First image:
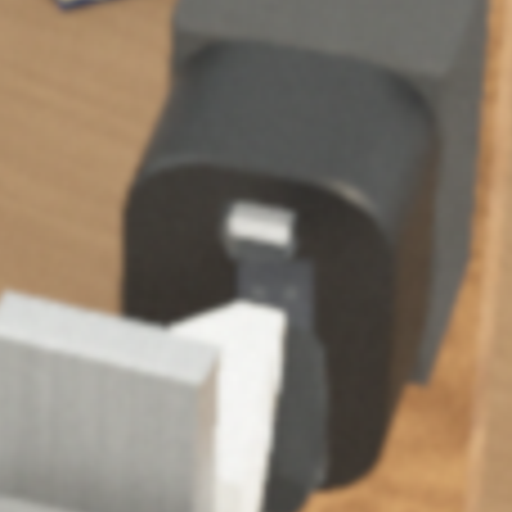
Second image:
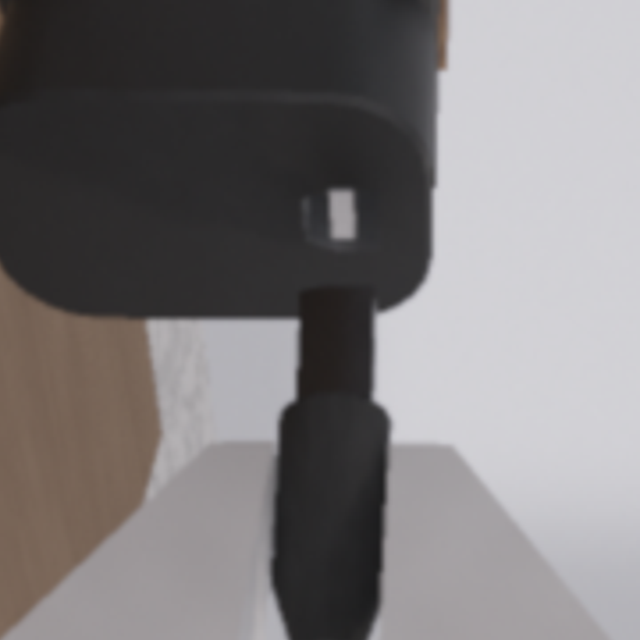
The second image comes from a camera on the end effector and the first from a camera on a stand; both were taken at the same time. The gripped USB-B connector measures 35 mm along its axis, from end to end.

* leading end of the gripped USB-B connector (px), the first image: (272, 285)
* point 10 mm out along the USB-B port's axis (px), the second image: (336, 293)
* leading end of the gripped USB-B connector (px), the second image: (339, 303)
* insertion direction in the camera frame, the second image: [0.01, -0.78, 0.63]
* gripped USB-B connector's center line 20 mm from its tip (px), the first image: (275, 406)
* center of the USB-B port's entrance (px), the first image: (257, 234)
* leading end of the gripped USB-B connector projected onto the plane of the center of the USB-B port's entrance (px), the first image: (289, 240)
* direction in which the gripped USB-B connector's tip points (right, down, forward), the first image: [-0.02, -0.63, 0.78]
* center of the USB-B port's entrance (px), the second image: (341, 221)
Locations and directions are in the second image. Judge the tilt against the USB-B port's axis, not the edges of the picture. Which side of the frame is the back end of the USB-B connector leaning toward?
Right
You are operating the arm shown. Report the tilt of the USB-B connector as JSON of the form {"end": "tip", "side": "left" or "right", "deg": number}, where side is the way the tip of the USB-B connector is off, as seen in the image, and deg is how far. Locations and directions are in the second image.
{"end": "tip", "side": "left", "deg": 2}
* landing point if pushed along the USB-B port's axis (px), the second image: (342, 246)
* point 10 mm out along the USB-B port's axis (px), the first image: (235, 291)
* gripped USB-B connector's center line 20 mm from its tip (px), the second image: (332, 493)
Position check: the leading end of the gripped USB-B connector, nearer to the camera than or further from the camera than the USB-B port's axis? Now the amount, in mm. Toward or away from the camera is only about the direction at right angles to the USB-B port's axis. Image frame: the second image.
3.6 mm further
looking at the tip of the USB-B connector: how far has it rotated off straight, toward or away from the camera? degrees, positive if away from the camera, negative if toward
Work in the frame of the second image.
-14°
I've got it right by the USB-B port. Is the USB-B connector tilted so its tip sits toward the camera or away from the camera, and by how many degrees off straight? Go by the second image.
Tip toward the camera, 14°
